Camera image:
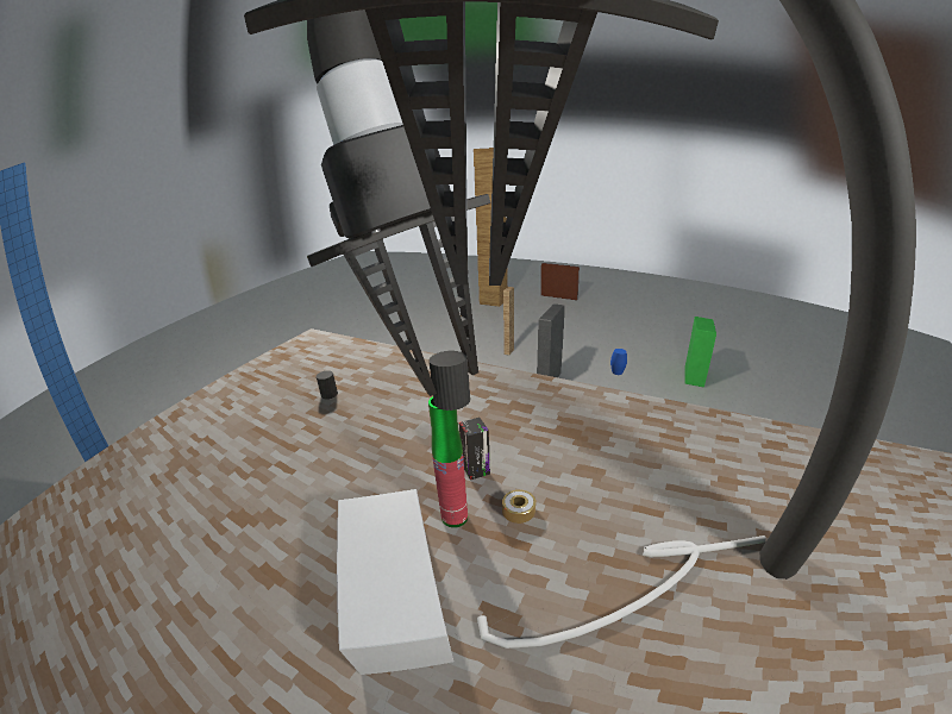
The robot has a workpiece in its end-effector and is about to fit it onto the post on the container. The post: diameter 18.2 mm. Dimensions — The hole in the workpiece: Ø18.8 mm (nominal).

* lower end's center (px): [452, 400]
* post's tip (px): [442, 400]
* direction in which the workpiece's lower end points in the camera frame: [0.06, 0.91, 0.41]
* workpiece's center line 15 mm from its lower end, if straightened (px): [450, 380]
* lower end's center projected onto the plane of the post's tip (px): [452, 405]

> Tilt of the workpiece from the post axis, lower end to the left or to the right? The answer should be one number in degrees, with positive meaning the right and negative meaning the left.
1

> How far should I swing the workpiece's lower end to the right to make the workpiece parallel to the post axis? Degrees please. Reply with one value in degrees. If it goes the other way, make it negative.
-1

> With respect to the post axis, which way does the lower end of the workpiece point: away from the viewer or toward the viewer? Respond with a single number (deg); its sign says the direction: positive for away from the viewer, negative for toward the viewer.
-2

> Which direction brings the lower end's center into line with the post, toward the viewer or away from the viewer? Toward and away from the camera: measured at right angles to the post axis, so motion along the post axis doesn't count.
away

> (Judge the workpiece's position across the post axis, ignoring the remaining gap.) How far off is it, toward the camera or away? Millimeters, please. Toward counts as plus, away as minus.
+6 mm
